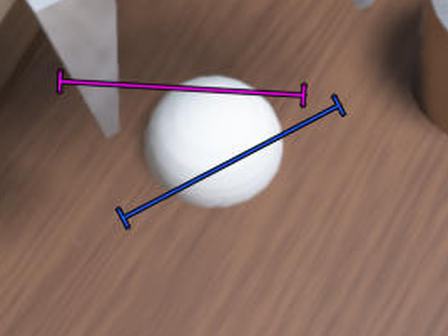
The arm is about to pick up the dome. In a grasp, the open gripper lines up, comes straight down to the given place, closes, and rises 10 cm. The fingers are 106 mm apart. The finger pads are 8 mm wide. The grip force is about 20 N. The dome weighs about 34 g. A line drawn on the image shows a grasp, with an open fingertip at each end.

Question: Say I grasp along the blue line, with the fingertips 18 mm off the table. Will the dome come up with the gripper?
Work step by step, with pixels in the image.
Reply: Open fingertips: (123, 218) and (338, 105)
Way in: clear.
The fingers overlap it by 8 mm from their tips.
They meet a corner or a slope.
That's too steep for friction to hold.
Answer: No.
